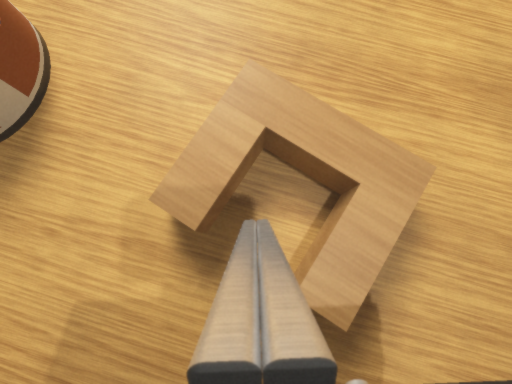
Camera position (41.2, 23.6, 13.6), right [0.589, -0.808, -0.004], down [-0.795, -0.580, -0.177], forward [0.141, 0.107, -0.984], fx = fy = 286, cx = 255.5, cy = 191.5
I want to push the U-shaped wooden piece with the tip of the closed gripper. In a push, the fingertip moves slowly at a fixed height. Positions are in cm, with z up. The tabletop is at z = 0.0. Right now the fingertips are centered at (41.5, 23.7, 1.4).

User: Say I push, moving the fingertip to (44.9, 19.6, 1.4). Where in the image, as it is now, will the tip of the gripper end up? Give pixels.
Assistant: (383, 227)

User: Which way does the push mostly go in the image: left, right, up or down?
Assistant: right

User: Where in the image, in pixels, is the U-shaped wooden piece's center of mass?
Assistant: (296, 178)

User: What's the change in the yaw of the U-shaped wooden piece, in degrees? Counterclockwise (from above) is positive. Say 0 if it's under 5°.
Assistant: 38

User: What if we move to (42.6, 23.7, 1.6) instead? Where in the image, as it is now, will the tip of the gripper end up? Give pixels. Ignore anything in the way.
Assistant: (272, 214)

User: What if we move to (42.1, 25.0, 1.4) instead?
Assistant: (241, 207)

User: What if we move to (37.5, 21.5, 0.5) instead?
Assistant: (245, 345)

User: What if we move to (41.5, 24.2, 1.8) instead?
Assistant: (246, 228)

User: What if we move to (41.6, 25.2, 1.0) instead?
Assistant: (232, 214)

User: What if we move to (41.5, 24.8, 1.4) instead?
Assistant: (236, 221)

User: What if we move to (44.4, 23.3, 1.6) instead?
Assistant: (307, 185)
